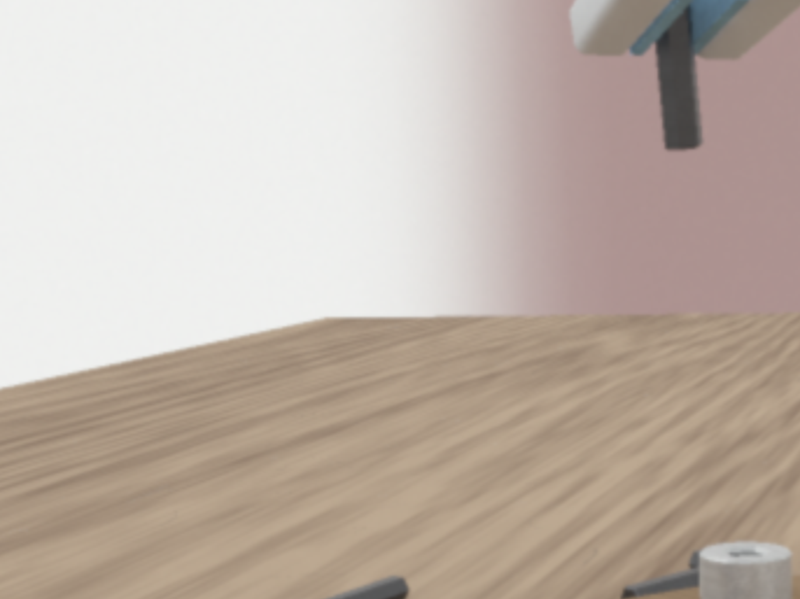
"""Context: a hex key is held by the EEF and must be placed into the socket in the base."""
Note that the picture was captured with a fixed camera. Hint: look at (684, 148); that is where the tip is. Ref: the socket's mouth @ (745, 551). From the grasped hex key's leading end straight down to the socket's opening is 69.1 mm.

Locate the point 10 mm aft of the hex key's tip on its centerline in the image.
(678, 87)

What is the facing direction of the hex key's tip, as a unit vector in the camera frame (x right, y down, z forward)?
[0.12, 0.96, 0.24]

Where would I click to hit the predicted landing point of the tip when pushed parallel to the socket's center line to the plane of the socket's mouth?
(693, 558)

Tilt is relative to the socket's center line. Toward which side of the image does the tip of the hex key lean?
Right

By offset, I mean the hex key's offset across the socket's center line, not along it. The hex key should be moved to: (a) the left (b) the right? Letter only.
b

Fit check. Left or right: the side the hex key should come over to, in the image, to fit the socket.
Right

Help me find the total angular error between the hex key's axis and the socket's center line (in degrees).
9
